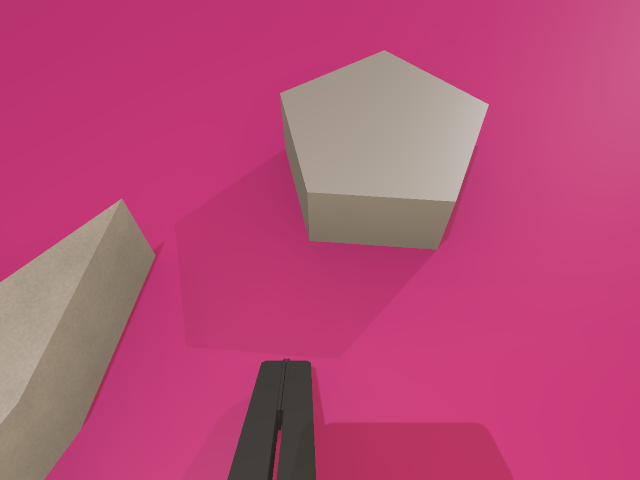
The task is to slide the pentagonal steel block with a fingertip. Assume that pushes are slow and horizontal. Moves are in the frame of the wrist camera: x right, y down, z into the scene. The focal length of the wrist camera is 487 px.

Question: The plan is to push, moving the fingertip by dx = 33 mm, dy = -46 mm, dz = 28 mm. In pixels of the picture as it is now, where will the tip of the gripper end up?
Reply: (393, 204)

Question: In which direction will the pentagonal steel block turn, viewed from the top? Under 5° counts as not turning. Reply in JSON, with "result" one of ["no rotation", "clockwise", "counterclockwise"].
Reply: {"result": "counterclockwise"}

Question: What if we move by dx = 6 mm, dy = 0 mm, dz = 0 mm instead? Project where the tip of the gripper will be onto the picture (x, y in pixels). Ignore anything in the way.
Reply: (310, 368)

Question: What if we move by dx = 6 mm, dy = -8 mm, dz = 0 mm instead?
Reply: (309, 340)

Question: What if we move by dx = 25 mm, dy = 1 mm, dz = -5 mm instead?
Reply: (382, 377)
